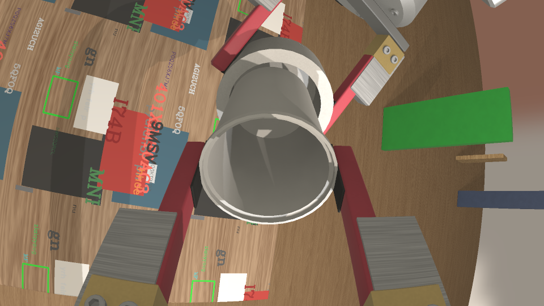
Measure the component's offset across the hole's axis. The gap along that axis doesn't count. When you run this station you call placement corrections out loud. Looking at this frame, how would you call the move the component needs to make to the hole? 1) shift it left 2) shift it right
2

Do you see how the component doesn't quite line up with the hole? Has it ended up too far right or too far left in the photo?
It's ended up too far left.

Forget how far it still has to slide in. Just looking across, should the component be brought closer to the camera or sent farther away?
farther away
